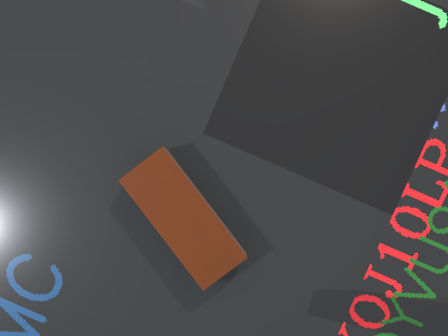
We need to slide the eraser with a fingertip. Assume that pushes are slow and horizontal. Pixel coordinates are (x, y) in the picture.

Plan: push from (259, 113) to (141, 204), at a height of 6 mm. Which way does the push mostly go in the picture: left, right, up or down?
left

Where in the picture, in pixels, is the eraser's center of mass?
(184, 217)

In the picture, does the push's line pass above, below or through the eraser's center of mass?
Above it

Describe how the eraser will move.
It slides, and turns counterclockwise by about 50° (seen from above).
